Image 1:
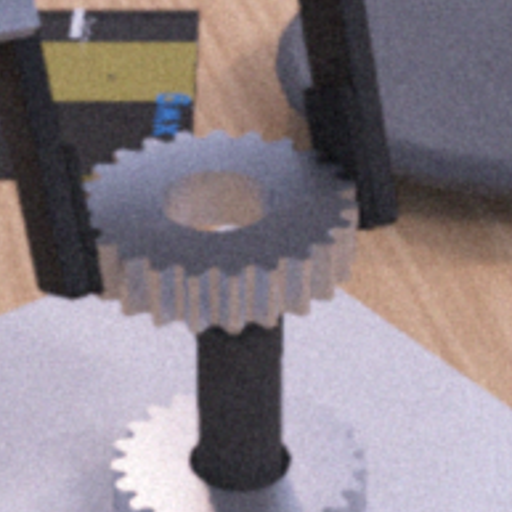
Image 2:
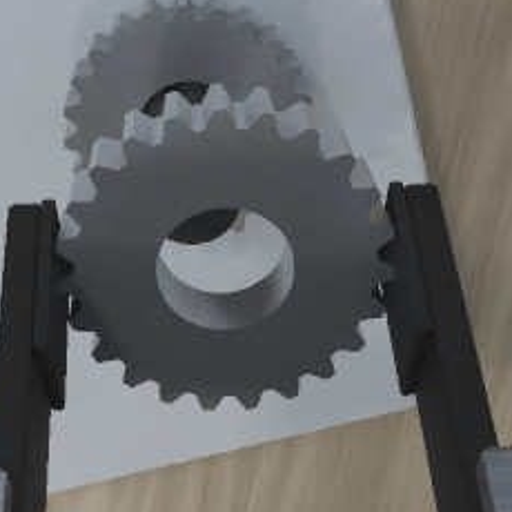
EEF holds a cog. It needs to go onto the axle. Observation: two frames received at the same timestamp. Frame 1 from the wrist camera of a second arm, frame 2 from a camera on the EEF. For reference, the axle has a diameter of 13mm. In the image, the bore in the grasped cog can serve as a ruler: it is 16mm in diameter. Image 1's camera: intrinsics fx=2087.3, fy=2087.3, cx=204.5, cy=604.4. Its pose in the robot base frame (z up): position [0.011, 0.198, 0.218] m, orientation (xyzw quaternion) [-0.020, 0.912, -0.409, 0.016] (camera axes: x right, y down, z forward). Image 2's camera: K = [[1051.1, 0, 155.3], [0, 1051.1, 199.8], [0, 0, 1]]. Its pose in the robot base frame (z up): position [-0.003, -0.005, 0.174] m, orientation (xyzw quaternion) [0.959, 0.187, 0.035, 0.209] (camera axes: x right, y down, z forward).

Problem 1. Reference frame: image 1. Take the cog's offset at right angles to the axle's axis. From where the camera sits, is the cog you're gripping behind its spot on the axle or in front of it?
In front
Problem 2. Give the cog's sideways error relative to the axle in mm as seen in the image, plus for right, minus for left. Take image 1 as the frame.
-3 mm
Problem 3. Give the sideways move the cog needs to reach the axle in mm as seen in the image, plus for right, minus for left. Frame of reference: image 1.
+3 mm
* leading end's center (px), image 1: [216, 254]
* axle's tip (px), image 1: [239, 313]
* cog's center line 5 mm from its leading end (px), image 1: [216, 224]
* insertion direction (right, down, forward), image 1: [0.01, 0.75, 0.67]
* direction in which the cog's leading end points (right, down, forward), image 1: [0.01, 0.75, 0.67]
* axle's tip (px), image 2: [191, 201]
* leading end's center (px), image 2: [221, 236]
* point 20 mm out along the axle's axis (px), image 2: [195, 272]
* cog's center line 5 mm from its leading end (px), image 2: [223, 254]
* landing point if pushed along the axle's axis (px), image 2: [217, 199]
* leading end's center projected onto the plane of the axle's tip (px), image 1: [217, 319]
